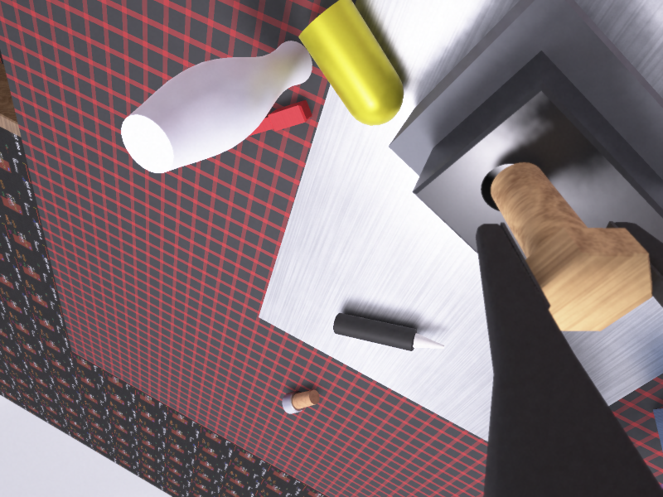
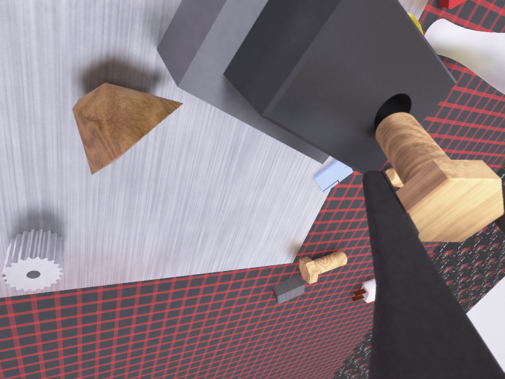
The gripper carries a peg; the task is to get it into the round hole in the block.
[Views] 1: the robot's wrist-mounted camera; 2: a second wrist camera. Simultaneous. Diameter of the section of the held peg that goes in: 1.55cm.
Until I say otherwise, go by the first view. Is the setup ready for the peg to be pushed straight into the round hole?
No. Tilt the peg's tail end 21.1 degrees to the left and 4.9 degrees nearer to the camera, pivoting on its tip. Move the peg 1.3 mm to the left and 4.1 mm further from the camera. Then guide it straight in.
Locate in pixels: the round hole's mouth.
(509, 189)
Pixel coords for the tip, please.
(514, 182)
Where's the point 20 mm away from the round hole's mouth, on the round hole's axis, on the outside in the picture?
(506, 221)
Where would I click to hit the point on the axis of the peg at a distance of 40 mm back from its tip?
(573, 268)
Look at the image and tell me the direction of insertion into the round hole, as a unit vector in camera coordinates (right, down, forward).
[0.36, -0.56, 0.75]
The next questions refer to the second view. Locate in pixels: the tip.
(394, 128)
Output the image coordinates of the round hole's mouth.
(392, 114)
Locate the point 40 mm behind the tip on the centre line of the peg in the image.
(441, 192)
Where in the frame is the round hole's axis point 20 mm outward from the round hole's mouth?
(431, 139)
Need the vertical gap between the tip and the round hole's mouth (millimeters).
3.2 mm
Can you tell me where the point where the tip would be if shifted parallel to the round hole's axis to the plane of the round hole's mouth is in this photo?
(388, 124)
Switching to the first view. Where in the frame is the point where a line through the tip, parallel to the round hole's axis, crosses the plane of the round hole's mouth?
(515, 177)
